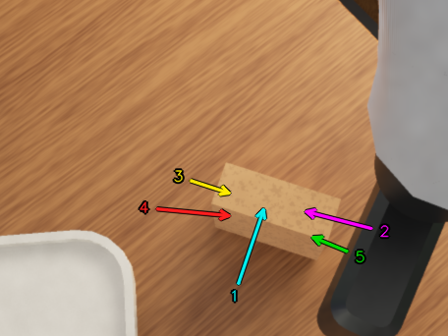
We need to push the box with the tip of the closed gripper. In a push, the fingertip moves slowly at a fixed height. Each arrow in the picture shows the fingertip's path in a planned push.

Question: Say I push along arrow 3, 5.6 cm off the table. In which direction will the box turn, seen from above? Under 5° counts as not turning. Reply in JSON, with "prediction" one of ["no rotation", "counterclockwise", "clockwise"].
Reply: {"prediction": "no rotation"}
